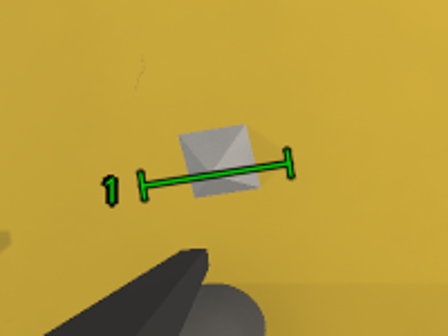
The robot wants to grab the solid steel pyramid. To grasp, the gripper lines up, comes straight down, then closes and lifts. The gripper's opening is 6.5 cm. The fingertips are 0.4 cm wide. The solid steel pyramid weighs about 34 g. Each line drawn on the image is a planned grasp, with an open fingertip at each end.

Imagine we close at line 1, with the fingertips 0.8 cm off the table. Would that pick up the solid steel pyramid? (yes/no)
no
